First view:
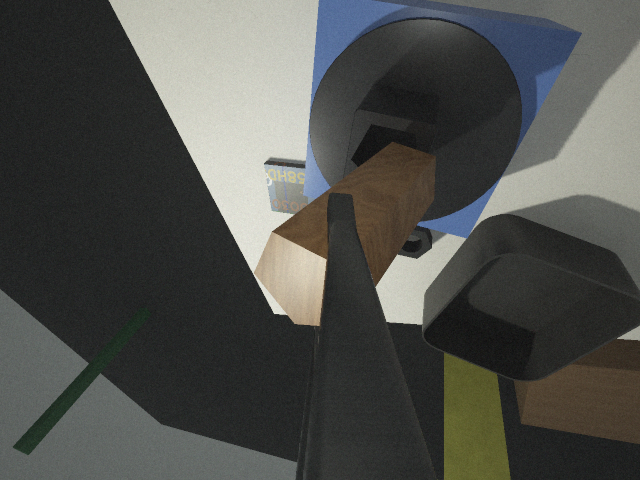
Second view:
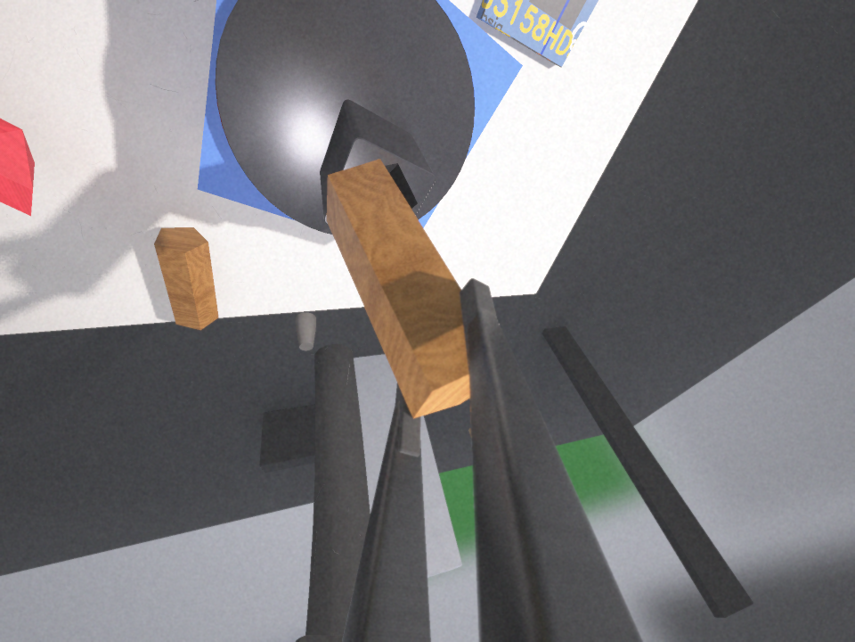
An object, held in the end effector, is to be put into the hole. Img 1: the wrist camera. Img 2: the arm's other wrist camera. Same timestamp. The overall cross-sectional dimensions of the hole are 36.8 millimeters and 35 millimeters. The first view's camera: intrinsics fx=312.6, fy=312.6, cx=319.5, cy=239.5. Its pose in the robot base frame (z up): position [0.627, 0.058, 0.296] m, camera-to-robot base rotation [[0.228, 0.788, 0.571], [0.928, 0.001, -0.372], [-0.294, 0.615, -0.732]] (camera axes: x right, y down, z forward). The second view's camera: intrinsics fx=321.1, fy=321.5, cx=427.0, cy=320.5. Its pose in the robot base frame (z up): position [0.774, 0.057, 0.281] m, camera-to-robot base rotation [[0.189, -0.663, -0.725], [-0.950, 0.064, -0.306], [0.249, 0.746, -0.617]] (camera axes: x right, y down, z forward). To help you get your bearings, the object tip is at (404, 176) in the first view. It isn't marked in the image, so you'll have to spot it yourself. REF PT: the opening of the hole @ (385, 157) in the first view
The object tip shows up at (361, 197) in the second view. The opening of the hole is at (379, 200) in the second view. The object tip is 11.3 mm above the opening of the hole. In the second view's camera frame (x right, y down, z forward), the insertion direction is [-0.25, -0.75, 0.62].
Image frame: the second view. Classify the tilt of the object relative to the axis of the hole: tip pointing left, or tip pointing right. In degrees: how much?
Left, 10 degrees
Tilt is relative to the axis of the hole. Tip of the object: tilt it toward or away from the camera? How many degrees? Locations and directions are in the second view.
Away, 12°
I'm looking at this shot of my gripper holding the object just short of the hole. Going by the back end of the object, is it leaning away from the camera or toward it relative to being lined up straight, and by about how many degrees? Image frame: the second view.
Away from the camera, 12°
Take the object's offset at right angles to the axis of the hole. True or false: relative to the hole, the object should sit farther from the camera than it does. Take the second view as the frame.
True
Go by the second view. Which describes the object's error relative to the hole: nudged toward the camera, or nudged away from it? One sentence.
It's nudged toward the camera.
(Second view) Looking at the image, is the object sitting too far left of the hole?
Yes
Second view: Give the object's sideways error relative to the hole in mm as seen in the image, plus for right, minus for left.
-8 mm
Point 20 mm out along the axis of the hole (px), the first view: (380, 174)
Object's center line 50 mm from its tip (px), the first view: (363, 220)
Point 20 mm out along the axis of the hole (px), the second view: (386, 223)
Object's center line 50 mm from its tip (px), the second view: (407, 282)
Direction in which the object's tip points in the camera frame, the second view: [-0.43, -0.80, 0.43]
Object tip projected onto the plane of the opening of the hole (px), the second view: (358, 185)
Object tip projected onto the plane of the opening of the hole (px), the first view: (406, 167)
